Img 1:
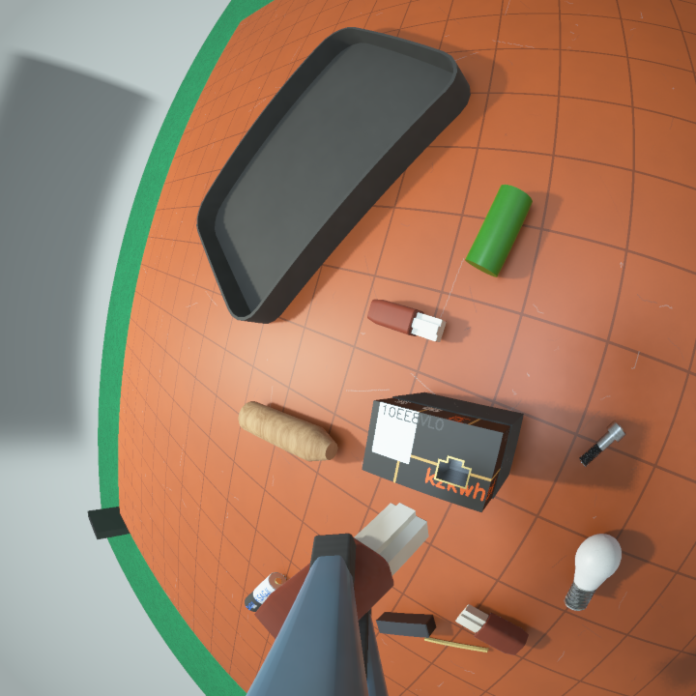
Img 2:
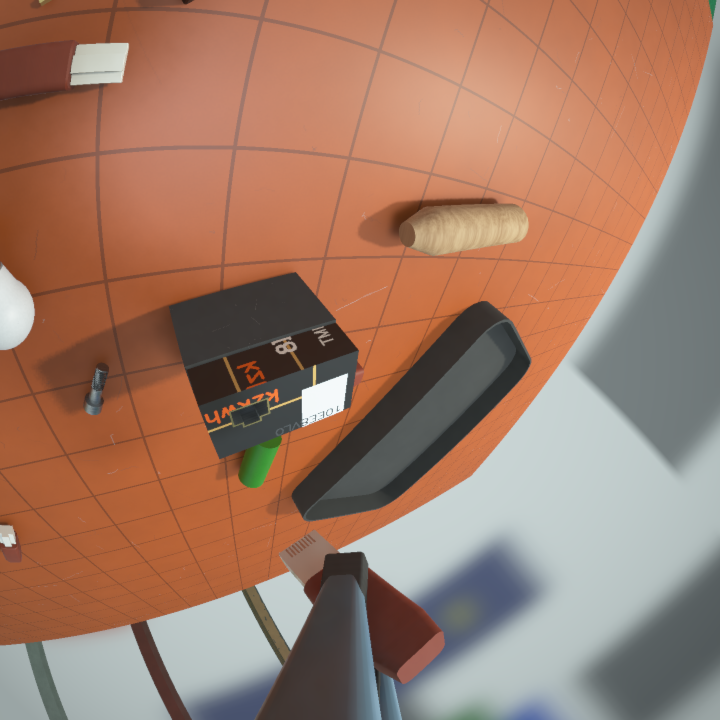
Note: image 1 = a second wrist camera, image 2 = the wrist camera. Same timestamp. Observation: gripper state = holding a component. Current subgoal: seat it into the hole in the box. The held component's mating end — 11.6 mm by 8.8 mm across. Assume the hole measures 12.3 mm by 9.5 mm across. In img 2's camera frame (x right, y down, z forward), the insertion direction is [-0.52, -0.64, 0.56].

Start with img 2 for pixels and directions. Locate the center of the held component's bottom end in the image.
x=300, y=548
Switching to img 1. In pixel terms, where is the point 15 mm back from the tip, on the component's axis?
x=370, y=559
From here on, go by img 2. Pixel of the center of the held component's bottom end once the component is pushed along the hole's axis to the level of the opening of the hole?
x=237, y=421
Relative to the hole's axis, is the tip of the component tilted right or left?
Left
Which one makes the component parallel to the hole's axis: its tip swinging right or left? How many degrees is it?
Right, 12 deg
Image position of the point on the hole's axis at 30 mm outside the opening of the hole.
x=289, y=490
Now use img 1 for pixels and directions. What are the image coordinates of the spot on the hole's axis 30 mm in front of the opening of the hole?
x=418, y=500
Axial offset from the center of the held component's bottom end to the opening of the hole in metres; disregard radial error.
0.046 m
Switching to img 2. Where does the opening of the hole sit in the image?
x=250, y=412
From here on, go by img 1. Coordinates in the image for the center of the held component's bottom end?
x=410, y=519
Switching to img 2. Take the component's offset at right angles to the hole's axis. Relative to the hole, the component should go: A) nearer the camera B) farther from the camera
A
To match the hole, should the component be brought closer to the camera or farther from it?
Closer
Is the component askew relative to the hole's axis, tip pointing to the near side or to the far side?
Far side
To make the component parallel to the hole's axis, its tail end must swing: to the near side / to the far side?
Far side
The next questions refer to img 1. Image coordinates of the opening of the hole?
x=452, y=474
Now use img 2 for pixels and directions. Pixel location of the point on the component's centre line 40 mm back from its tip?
x=409, y=648
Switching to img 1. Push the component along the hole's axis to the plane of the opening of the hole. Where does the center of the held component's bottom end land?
x=465, y=473
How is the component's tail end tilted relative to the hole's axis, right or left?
Left
